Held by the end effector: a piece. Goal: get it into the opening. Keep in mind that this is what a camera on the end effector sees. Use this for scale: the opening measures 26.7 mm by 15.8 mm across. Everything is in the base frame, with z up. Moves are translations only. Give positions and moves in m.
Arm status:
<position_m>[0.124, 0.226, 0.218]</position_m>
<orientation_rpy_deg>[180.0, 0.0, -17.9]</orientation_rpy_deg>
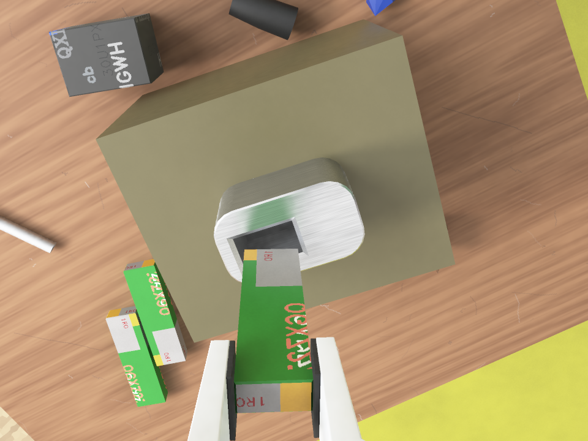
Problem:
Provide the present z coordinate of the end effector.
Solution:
0.218

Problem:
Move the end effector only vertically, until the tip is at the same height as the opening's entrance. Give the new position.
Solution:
[0.124, 0.226, 0.209]
